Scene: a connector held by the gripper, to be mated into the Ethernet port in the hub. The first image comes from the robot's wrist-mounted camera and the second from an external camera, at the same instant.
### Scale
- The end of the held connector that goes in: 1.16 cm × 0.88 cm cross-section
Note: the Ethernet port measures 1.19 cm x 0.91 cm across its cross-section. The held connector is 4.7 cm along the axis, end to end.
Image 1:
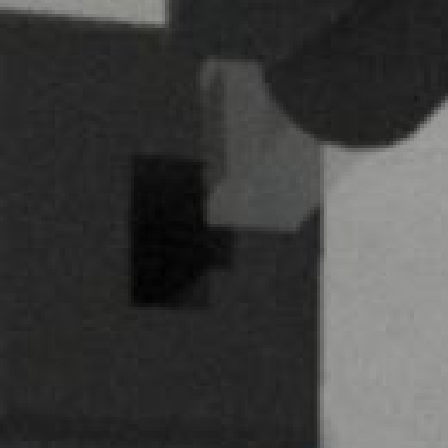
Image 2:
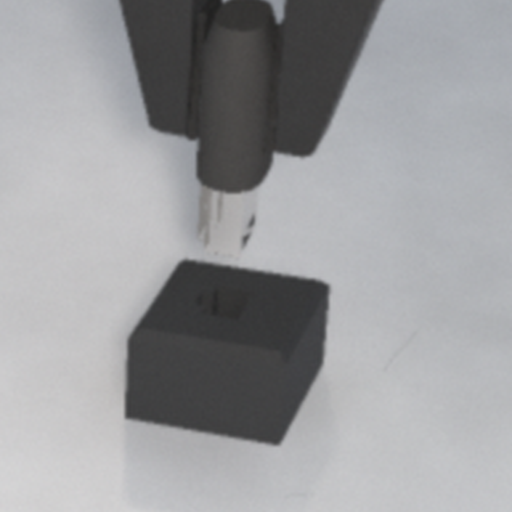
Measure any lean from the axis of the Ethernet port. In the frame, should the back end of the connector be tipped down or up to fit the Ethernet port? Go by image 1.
down
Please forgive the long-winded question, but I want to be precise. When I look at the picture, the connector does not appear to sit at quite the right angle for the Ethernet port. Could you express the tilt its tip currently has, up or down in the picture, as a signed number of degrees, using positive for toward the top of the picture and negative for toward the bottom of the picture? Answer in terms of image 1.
-8°
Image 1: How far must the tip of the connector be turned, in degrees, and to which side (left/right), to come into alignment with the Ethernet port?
2 degrees, left
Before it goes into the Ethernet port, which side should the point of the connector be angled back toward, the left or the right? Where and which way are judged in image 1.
It should be angled back toward the left.
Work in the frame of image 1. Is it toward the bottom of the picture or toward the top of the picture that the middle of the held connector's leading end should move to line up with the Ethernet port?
down
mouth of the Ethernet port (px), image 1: (170, 232)
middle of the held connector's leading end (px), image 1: (246, 152)
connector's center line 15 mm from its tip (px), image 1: (344, 27)
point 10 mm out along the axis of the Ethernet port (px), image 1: (224, 187)
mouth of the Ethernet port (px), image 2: (227, 302)
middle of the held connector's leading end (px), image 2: (230, 238)
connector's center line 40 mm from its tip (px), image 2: (241, 47)
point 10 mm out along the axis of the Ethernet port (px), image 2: (230, 254)
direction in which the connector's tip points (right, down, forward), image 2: [0.05, 0.77, 0.63]
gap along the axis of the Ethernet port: 13.6 mm
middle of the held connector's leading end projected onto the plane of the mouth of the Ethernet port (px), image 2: (226, 305)
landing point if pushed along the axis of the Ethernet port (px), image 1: (170, 217)
